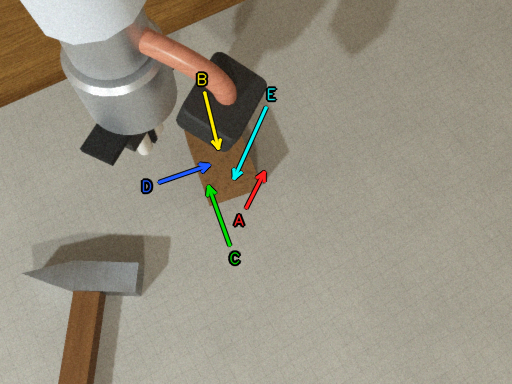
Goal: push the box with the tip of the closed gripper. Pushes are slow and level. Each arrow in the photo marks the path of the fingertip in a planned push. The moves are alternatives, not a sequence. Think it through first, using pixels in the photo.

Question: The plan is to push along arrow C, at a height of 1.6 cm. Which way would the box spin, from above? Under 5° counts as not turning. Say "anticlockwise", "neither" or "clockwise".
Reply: Center of mass: [221, 160]
Path: [229, 245] to [208, 186]
Looking along the push, its line passes 1.8 cm left of the center of mass.
Pushing on the left turns it clockwise.
Answer: clockwise

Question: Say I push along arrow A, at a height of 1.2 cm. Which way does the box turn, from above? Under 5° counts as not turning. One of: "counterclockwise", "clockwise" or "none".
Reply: Center of mass: [221, 160]
Path: [246, 207] to [264, 172]
Looking along the push, its line passes 3.7 cm right of the center of mass.
Pushing on the right turns it counterclockwise.
Answer: counterclockwise
